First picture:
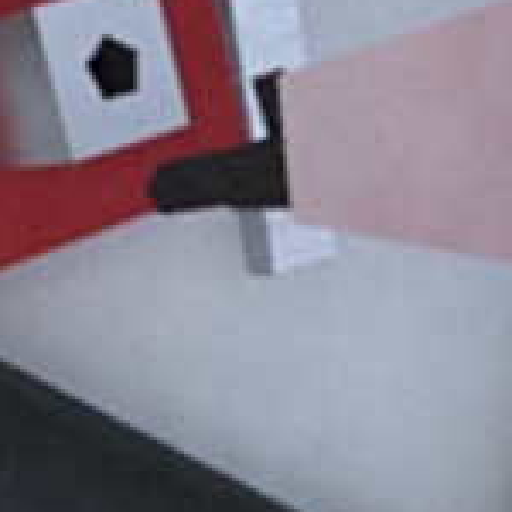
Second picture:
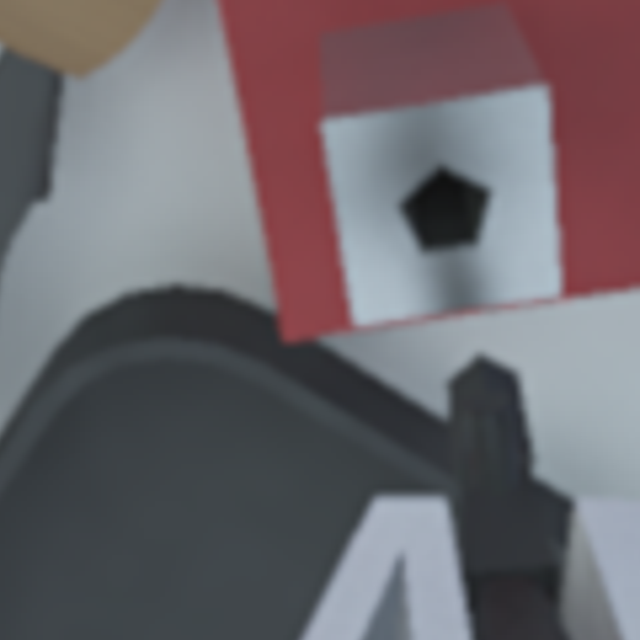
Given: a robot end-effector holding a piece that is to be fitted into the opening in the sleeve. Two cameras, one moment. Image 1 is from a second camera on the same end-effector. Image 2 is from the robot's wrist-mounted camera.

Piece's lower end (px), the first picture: (166, 189)
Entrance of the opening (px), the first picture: (114, 68)
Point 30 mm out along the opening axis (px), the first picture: (282, 33)
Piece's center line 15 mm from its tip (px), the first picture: (239, 176)
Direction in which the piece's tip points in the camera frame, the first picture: [-0.50, 0.06, 0.87]
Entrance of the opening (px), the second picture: (445, 212)
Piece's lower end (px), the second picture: (483, 385)
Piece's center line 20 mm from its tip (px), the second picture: (497, 496)
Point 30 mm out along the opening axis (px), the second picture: (484, 385)
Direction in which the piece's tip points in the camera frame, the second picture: [0.06, -0.49, 0.87]
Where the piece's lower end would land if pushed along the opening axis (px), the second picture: (481, 373)
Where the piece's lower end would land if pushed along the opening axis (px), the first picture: (155, 190)
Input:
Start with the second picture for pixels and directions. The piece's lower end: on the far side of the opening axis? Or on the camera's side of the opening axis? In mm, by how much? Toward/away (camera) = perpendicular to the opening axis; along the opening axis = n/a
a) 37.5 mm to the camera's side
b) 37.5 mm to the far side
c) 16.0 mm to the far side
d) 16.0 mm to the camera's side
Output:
c
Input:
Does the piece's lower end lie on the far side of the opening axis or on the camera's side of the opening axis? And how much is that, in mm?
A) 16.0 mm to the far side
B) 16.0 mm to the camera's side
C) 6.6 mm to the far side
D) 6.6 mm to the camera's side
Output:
A
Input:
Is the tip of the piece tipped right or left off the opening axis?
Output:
Right
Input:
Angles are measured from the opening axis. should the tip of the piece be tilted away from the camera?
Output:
no
